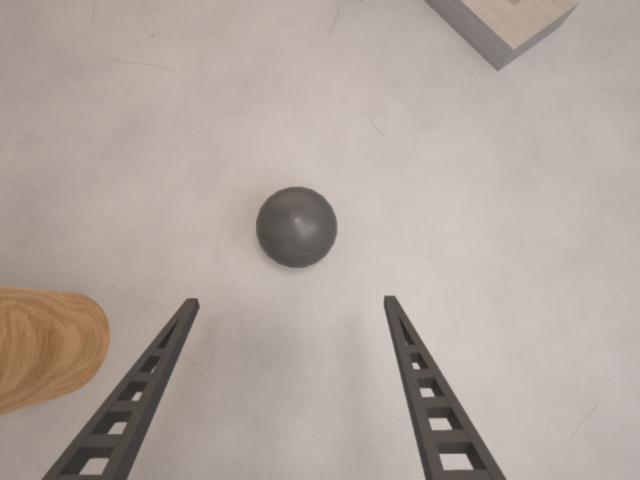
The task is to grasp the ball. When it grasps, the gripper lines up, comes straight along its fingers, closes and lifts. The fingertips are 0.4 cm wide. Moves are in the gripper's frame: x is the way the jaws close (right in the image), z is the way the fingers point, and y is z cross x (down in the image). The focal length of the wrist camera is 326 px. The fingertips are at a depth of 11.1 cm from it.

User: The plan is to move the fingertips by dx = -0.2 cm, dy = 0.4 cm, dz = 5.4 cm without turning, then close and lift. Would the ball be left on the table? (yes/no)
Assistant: no

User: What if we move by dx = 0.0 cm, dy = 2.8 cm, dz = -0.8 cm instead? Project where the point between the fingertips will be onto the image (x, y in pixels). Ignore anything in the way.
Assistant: (294, 373)

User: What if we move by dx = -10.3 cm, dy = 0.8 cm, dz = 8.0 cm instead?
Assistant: (119, 216)

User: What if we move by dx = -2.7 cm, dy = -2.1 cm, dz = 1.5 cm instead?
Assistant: (211, 226)
